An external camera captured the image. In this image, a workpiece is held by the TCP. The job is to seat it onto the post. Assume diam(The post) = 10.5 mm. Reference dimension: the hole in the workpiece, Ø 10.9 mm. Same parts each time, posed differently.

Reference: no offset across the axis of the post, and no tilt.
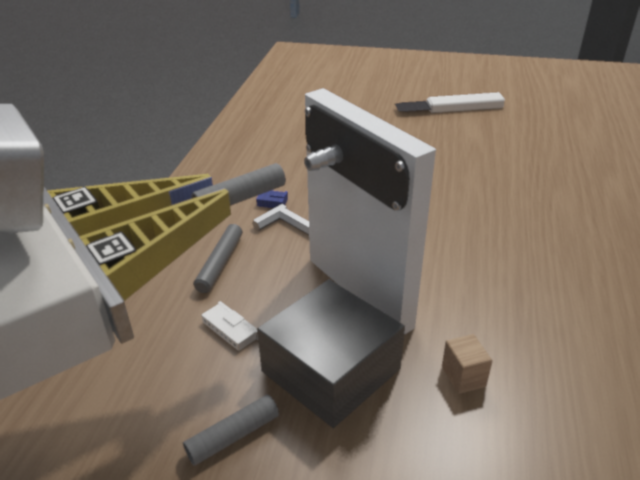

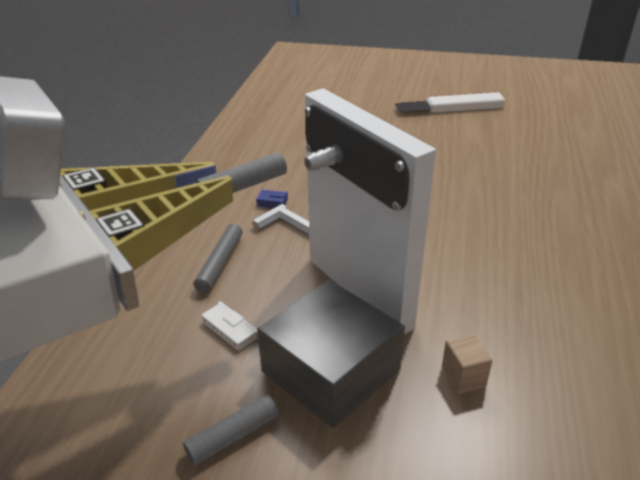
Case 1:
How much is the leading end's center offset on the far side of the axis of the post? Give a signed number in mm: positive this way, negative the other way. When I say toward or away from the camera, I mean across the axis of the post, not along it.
11

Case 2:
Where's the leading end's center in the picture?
(281, 163)

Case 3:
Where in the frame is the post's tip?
(308, 164)

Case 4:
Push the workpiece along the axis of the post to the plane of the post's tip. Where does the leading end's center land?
(296, 157)

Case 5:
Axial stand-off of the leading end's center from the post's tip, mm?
10 mm

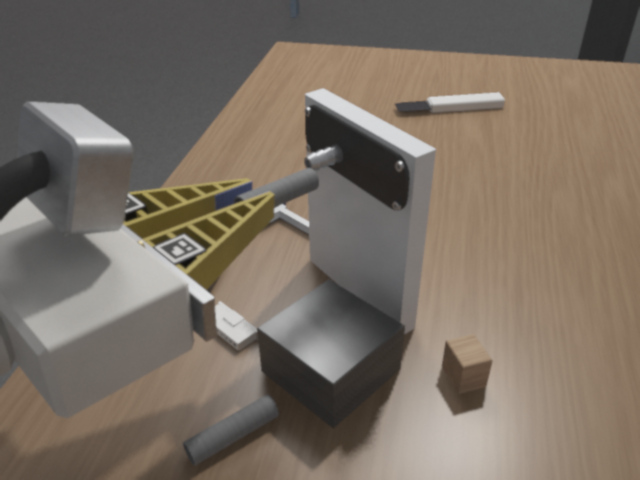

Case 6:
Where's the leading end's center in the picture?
(311, 178)

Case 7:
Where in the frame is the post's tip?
(308, 164)

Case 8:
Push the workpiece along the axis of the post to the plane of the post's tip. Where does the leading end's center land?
(313, 178)

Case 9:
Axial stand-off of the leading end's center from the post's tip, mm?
1 mm

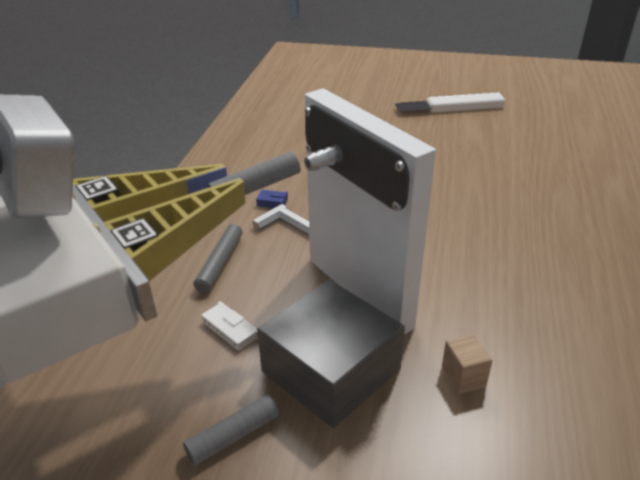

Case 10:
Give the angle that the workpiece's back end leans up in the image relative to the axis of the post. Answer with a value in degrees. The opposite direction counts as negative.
-2

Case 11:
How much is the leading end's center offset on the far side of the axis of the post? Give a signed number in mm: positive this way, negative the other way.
3

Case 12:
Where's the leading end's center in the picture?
(295, 162)

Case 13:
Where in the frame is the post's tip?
(308, 164)

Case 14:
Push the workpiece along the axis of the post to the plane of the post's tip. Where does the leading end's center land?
(303, 159)

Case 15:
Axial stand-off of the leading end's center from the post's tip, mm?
6 mm

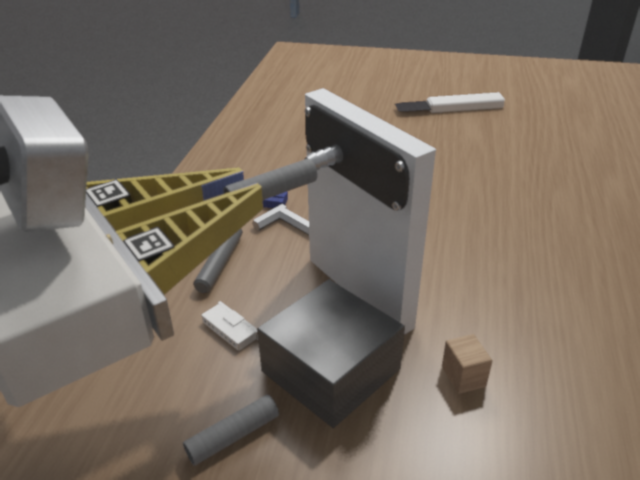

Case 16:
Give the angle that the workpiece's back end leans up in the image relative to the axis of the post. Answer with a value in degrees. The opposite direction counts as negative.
1

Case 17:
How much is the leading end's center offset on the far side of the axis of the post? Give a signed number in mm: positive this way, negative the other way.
-11

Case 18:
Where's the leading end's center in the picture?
(311, 170)

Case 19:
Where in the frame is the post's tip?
(308, 164)

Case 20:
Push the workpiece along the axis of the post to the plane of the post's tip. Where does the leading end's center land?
(319, 167)

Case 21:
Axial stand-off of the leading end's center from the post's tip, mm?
5 mm

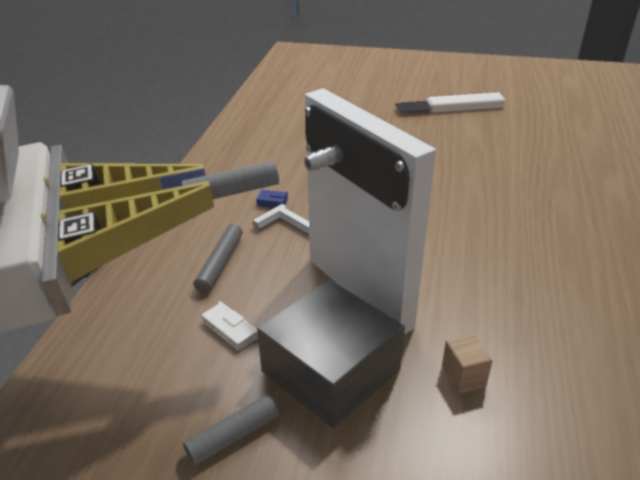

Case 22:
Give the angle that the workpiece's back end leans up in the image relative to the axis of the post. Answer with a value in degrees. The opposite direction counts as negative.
7

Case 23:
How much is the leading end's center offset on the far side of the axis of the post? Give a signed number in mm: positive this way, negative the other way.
-2

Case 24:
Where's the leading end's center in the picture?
(276, 172)

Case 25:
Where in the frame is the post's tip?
(308, 164)

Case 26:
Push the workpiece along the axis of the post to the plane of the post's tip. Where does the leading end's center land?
(308, 160)

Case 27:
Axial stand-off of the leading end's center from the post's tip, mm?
21 mm
